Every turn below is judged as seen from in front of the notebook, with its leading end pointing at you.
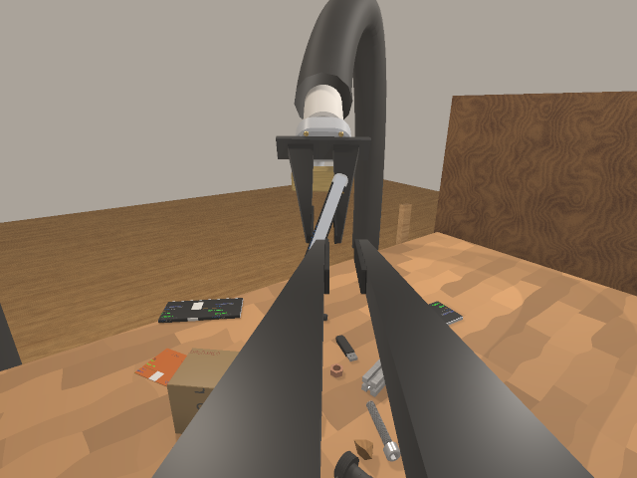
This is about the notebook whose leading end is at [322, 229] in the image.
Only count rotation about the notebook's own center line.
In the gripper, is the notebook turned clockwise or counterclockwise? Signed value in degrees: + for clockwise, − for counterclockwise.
+20
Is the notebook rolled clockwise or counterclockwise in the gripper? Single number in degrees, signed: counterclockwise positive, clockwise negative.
-20
